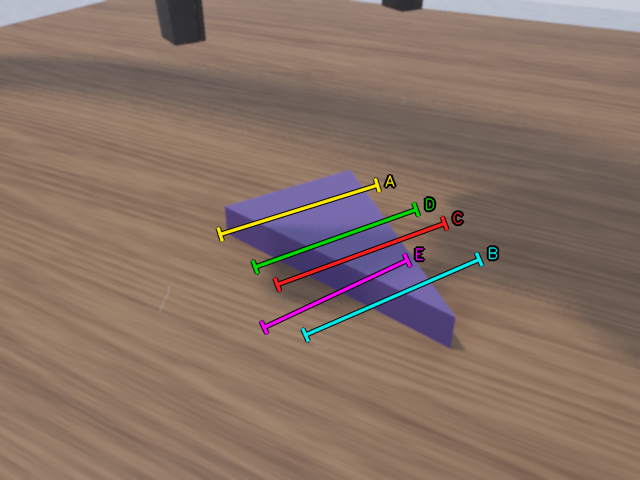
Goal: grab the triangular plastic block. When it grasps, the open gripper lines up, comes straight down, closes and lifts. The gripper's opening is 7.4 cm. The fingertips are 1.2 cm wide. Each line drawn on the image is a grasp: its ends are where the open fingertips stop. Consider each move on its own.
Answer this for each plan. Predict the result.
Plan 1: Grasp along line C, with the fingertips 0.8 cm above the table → It's held firmly, and lifts cleanly.
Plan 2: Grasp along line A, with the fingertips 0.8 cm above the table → It's held firmly, and lifts cleanly.
